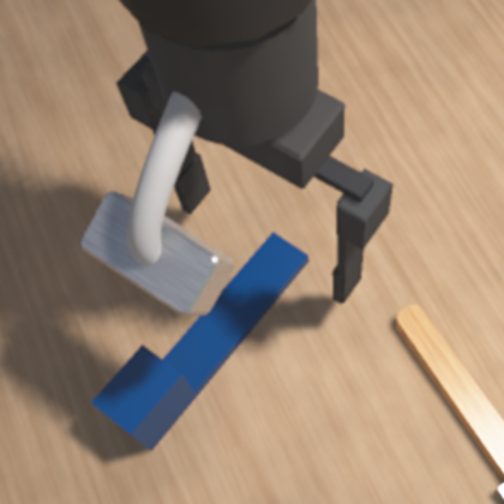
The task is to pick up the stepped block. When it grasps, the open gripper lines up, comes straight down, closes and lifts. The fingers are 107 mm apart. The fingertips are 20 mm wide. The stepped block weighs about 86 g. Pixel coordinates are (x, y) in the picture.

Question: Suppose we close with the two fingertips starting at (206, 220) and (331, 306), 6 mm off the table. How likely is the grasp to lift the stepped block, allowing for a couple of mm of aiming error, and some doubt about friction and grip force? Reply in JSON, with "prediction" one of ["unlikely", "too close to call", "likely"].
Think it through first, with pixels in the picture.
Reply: Way in: clear.
The fingers overlap it by 3 mm from their tips.
Width at the pads: 30 mm
Once gripped, the pads press on it head-on.
Weight: about 86 g
Center of mass: (180, 366), 90 mm horizontally from the middle of where it's gripped
The pads can hold that.
Answer: {"prediction": "likely"}
